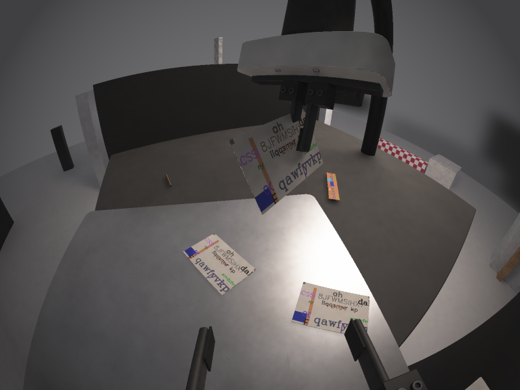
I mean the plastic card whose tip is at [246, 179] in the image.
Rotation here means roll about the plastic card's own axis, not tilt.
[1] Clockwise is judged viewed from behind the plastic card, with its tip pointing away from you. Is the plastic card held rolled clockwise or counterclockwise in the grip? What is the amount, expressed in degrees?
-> clockwise, 22.8°

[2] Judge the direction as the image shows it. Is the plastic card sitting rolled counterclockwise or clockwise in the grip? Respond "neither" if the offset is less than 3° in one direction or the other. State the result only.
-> counterclockwise

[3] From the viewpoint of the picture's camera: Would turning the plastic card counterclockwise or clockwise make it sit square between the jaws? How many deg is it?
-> clockwise, 22.8°

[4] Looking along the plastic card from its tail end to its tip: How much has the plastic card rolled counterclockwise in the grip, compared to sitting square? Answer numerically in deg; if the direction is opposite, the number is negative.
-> -22.8
